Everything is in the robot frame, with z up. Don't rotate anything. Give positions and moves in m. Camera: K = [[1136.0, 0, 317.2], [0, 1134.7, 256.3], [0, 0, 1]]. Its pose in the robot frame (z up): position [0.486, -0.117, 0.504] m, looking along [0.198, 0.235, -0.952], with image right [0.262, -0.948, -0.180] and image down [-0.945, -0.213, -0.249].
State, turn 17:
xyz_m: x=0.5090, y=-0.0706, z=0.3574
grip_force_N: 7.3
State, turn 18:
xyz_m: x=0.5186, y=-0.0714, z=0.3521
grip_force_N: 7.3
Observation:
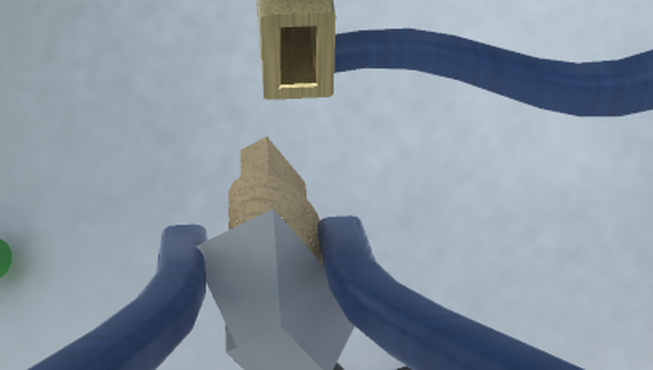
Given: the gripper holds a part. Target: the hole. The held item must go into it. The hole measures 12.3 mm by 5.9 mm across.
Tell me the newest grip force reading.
7.3 N
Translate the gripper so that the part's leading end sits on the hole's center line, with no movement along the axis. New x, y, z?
x=0.5206, y=-0.0765, z=0.3513
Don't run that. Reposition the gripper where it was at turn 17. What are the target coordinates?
x=0.5090, y=-0.0706, z=0.3574
